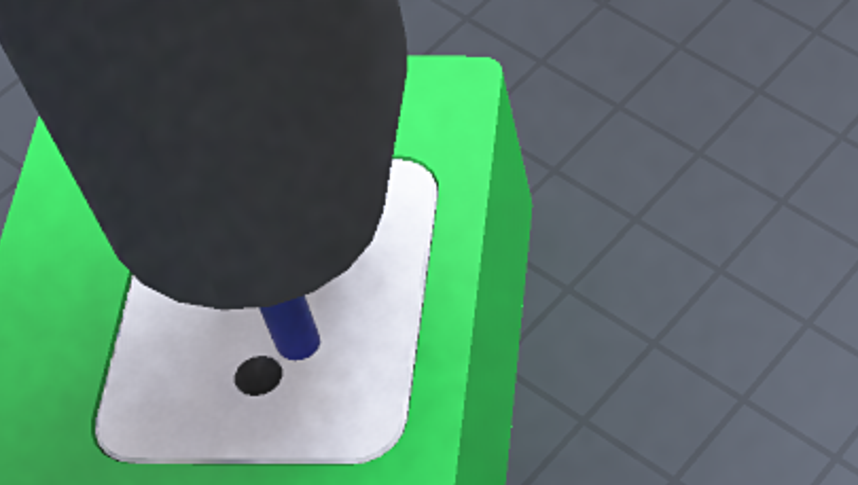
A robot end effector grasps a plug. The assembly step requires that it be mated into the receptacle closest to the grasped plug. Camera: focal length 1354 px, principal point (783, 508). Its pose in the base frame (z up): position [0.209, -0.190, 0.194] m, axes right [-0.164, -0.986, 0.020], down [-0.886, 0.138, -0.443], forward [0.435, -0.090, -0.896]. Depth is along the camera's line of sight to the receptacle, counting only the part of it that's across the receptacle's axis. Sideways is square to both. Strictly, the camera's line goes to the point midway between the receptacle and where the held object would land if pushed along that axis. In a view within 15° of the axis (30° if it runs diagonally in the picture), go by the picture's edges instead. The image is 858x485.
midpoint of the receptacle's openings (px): (273, 300)
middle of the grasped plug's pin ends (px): (313, 269)
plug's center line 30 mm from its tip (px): (236, 48)
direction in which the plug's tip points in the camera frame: [-0.09, 0.47, 0.88]
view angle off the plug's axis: 40°
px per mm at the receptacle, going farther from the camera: 7.5
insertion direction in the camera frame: [-0.02, 0.44, 0.90]
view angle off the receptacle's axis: 39°
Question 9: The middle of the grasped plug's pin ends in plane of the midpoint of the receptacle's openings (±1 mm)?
no
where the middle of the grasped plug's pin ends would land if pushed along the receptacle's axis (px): (327, 297)
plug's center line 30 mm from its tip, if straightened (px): (209, 55)
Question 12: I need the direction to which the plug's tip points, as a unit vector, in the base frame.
[-0.02, 0.07, -1.00]
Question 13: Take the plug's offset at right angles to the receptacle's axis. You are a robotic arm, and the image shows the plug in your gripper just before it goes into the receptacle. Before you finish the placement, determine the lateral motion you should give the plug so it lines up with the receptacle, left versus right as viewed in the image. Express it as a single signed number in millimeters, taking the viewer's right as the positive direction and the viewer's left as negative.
-5.1 mm
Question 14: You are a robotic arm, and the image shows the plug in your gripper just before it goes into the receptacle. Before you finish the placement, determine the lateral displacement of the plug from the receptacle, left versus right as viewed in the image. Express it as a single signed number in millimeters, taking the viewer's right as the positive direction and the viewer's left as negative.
+5.1 mm
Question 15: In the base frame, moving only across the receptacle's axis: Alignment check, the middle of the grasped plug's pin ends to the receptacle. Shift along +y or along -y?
+y
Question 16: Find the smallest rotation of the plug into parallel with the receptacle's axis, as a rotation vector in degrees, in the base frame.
[-4, -1, 0]
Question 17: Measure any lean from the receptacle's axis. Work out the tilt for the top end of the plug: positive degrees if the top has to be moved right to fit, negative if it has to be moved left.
-4°
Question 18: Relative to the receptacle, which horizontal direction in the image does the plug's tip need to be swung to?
Right
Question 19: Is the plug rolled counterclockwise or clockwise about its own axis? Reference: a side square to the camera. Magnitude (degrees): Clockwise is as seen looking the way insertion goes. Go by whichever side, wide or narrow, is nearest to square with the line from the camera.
clockwise, 23°
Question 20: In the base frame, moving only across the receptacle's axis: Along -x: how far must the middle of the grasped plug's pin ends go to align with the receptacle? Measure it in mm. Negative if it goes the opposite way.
-0.5
